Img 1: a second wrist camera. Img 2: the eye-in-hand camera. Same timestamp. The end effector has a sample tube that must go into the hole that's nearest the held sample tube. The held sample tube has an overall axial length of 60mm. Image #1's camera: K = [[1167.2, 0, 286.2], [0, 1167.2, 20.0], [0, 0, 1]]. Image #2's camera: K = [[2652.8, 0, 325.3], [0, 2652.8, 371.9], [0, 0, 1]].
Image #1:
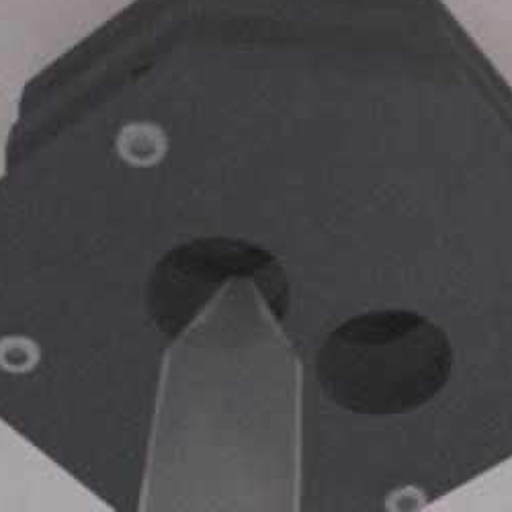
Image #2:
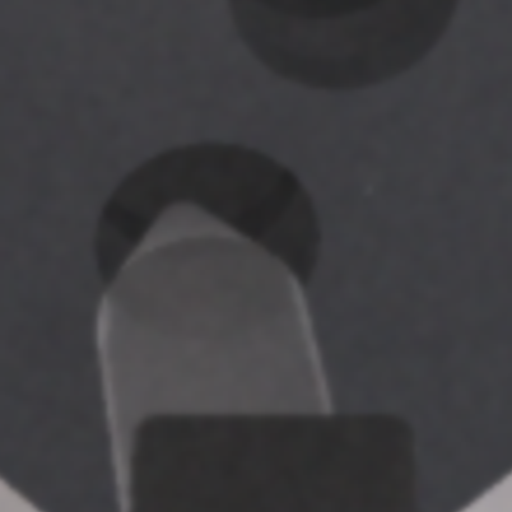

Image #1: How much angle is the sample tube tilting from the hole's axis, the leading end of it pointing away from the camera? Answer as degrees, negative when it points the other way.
-2
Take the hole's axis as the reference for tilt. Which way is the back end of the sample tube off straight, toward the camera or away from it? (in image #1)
Away from the camera, by 2°.
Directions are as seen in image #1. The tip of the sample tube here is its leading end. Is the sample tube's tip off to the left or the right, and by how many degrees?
The right, 4°
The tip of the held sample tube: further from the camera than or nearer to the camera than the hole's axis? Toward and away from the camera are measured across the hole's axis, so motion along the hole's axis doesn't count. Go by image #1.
nearer
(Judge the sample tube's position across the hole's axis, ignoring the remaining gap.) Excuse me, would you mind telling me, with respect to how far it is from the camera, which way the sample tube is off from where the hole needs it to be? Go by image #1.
Too near the camera
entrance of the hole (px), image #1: (218, 295)
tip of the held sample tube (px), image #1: (239, 288)
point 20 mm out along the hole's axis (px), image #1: (217, 406)
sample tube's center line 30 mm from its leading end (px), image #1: (222, 474)
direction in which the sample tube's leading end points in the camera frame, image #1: [0.03, -0.47, 0.88]
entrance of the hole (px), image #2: (208, 243)
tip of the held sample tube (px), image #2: (182, 223)
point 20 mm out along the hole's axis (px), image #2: (227, 365)
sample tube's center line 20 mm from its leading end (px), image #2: (209, 360)
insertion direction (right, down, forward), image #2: [-0.11, -0.52, 0.85]
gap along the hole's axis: 0.0012 m
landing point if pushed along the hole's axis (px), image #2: (181, 216)
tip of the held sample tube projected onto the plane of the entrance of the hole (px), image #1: (239, 282)
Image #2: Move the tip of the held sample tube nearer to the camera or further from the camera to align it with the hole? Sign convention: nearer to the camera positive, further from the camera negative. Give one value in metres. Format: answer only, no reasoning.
-0.0030
